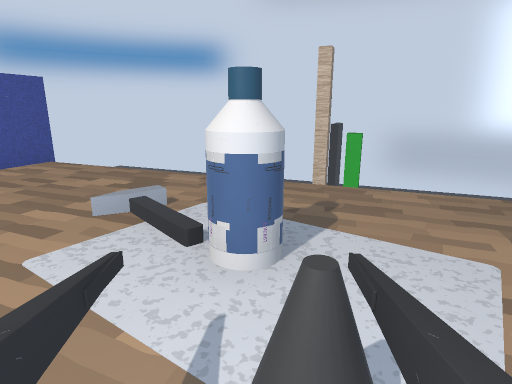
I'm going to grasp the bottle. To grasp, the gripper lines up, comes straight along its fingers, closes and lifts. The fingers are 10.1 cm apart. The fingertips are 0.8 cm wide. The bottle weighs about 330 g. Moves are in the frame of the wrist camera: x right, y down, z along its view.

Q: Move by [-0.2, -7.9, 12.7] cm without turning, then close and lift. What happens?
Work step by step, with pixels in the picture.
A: Open fingertips: [182, 133] and [303, 133]
Their height above the table: 11.1 cm
Way in: clear.
The fingers overlap it by 2.8 cm from their tips.
Width at the pads: 6.5 cm
Once gripped, the pads press on it about 15° from head-on.
Weight: about 330 g
Center of mass: [245, 184]
The pads can hold that.
Answer: It's held firmly, and lifts cleanly.
